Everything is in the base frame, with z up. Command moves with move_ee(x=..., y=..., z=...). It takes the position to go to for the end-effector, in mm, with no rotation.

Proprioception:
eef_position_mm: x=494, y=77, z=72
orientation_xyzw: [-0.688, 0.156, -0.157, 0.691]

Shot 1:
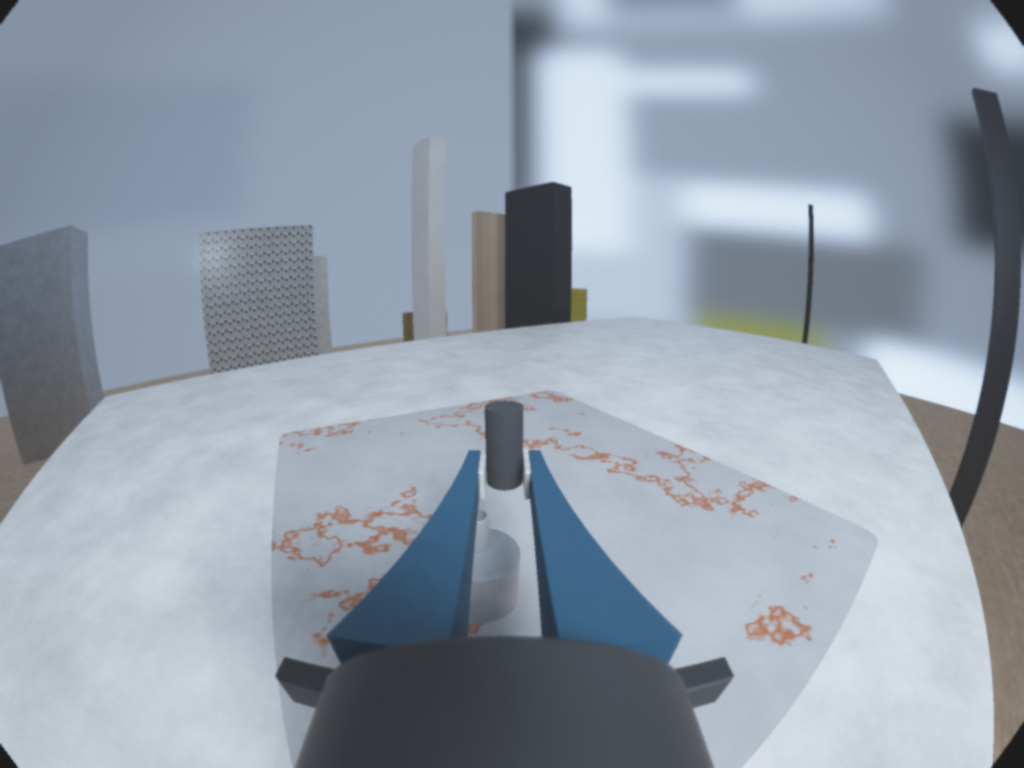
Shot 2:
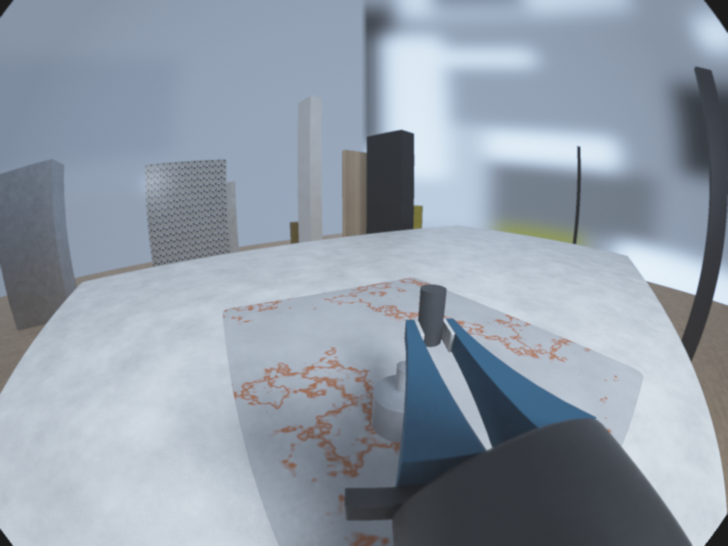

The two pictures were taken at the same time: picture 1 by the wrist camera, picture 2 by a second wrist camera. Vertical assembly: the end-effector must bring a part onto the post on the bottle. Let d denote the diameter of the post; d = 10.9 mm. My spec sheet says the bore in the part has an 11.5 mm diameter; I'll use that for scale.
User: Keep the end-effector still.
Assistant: move_ee(x=494, y=77, z=72)

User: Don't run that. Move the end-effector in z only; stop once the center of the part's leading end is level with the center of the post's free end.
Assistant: move_ee(x=494, y=77, z=56)
